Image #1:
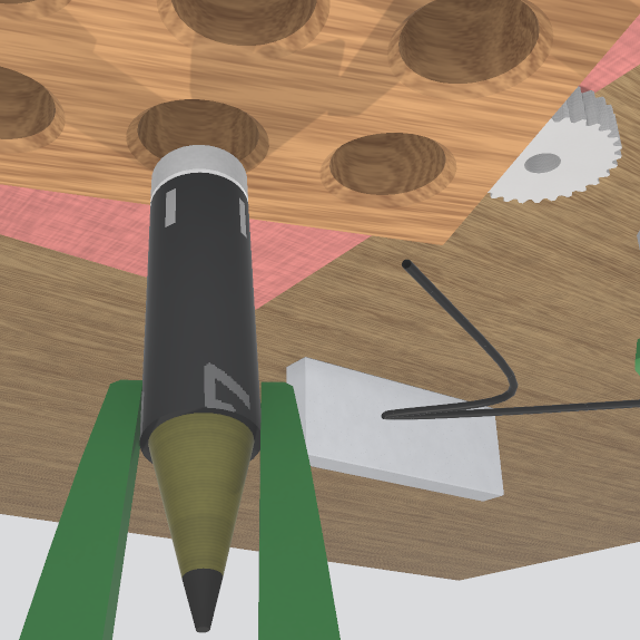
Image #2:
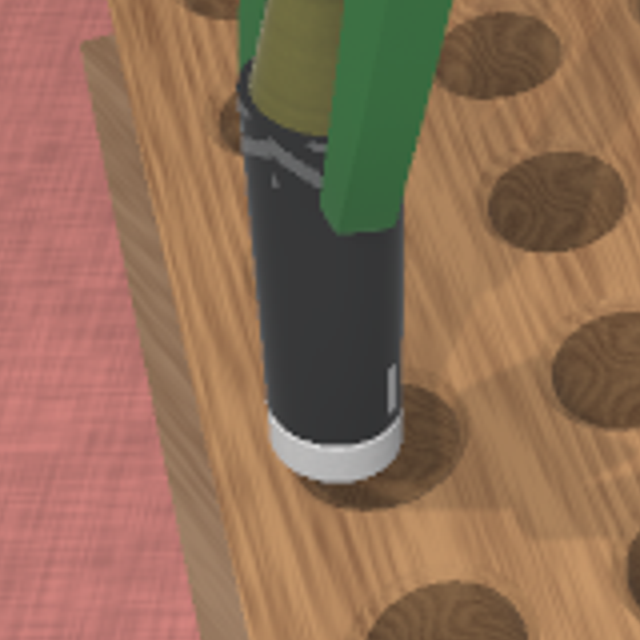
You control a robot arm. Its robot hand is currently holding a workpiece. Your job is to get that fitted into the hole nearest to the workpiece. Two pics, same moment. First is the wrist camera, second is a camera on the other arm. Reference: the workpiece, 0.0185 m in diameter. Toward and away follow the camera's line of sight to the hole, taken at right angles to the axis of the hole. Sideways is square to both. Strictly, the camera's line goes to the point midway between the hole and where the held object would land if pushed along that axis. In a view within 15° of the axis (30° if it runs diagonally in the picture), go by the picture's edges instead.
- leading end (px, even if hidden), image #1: [199, 178]
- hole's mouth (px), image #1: [197, 143]
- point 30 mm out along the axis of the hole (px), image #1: [190, 283]
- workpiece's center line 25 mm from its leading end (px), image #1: [200, 272]
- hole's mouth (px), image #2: [379, 435]
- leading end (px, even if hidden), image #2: [336, 438]
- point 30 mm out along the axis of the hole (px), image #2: [316, 299]
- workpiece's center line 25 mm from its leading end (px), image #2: [331, 313]
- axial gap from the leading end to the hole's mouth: 4.2 mm
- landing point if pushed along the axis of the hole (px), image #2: [345, 455]
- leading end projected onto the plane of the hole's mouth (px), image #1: [200, 160]

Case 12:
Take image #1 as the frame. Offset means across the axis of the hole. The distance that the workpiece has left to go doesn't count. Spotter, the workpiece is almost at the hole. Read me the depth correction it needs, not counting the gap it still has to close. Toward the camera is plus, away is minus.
+5.8 mm

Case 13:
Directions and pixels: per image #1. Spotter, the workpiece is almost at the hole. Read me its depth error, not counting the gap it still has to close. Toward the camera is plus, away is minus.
-5.8 mm

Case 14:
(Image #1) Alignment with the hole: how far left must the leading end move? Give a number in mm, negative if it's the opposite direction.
0.7

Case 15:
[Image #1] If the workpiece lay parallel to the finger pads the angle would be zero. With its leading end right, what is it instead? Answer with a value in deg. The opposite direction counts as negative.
-3

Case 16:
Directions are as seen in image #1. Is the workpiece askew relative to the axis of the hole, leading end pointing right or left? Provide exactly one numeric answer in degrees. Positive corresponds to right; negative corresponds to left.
-2

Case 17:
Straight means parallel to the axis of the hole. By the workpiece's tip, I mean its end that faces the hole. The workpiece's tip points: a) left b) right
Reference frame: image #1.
a

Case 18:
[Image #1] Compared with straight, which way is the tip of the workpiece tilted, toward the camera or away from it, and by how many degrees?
Away from the camera, 16°

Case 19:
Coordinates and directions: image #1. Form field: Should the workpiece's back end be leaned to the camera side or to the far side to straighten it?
The back end should be leaned 16° to the far side.

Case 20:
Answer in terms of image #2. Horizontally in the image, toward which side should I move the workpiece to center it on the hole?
The right.

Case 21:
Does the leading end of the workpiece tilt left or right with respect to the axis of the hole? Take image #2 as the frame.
left

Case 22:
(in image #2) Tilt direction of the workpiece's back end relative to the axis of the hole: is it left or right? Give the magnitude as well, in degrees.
16 deg right
